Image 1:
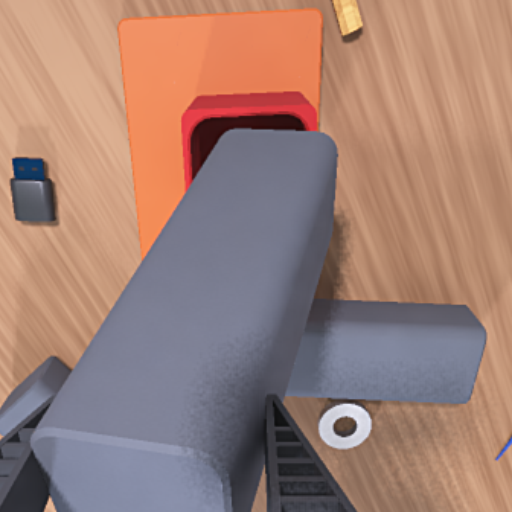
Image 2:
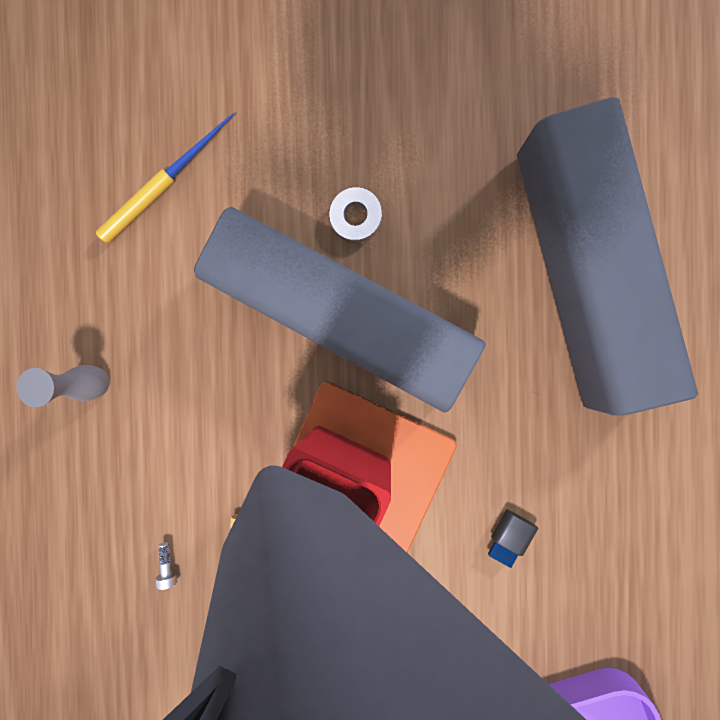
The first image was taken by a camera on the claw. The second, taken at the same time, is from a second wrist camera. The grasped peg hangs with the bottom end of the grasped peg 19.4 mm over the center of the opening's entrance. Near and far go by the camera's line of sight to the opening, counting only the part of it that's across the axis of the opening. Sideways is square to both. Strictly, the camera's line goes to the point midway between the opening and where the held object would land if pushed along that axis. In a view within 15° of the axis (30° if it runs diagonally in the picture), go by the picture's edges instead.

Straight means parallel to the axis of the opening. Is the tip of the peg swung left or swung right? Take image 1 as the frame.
It's swung right.

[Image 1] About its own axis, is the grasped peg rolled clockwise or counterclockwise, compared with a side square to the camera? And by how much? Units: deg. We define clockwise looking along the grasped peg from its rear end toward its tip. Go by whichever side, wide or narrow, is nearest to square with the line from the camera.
23 degrees counterclockwise

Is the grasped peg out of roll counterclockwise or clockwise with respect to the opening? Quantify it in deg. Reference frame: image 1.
1 degree clockwise

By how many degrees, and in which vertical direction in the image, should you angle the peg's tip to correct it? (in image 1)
14° down

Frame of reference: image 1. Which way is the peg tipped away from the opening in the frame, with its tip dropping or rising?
rising

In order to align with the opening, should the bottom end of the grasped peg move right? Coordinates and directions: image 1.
No

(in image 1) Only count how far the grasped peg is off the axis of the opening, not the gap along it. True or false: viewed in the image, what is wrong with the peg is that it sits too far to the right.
True

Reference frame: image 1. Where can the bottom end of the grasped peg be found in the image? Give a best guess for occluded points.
(277, 190)

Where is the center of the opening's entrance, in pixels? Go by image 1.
(249, 180)

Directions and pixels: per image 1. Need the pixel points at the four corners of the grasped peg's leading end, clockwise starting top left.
(220, 130), (336, 134), (328, 245), (226, 237)

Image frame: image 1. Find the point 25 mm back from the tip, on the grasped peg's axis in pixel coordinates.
(261, 224)

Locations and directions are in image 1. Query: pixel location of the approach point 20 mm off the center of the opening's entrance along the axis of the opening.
(249, 191)

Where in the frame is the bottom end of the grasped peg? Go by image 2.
(288, 529)

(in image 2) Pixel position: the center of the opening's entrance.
(319, 520)

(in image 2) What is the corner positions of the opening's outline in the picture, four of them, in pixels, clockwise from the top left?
(294, 454), (385, 497), (344, 587), (254, 543)

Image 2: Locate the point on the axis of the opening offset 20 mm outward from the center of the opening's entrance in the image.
(310, 540)

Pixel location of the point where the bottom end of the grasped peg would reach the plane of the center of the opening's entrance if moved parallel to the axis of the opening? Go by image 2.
(299, 511)

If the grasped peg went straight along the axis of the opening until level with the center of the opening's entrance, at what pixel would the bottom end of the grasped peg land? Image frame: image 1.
(275, 179)
